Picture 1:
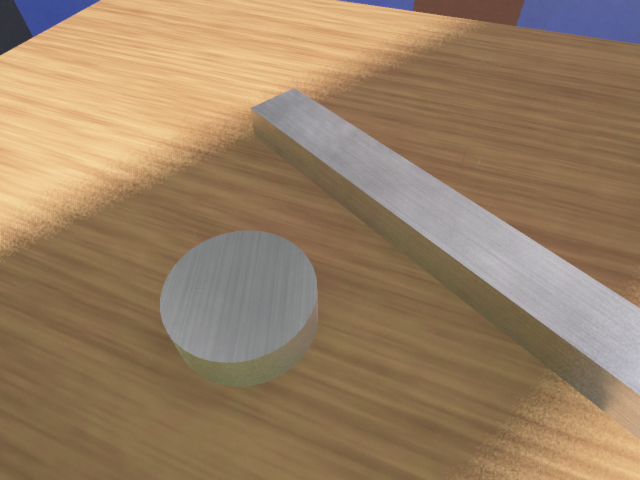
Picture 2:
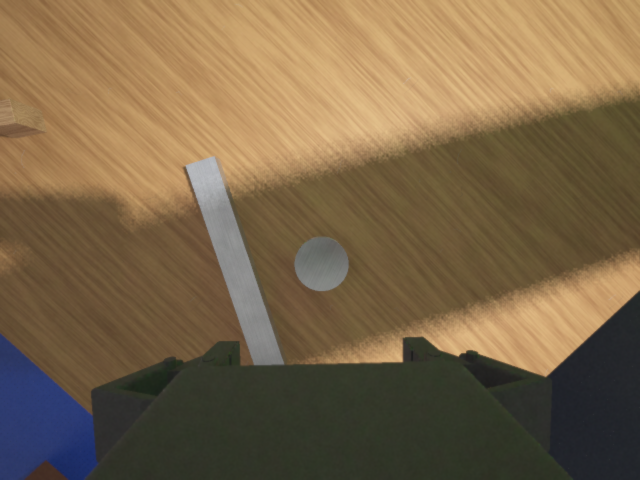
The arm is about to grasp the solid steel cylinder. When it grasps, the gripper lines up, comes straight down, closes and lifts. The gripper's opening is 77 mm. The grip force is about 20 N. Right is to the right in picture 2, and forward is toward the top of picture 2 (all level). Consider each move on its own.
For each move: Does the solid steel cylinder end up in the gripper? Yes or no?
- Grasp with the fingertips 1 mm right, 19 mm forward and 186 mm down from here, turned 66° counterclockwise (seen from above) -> Yes
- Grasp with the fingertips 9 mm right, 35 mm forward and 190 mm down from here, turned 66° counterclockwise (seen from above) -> No
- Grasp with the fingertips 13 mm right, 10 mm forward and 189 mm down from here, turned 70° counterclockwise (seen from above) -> Yes
